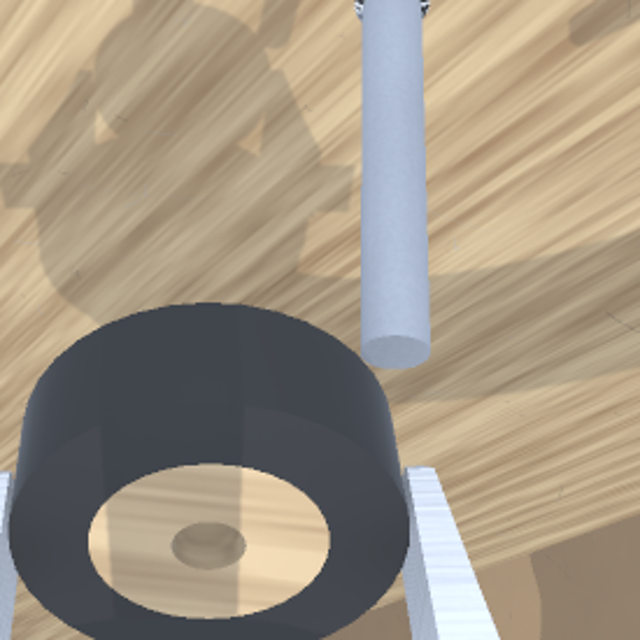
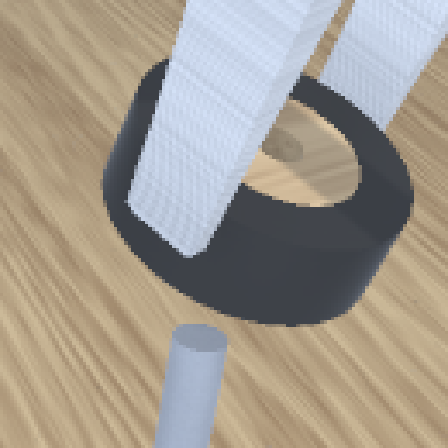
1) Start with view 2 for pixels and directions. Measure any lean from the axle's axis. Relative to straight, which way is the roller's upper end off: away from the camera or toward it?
Its upper end is off toward the camera.
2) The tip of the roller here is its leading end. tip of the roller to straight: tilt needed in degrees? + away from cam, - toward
-14°
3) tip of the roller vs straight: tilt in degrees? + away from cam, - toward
+14°
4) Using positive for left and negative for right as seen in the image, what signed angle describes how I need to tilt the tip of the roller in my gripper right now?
-14°
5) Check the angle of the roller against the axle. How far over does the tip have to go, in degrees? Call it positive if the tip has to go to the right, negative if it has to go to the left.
+14°
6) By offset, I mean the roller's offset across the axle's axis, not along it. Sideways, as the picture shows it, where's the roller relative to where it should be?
Too far right
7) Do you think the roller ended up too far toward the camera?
No
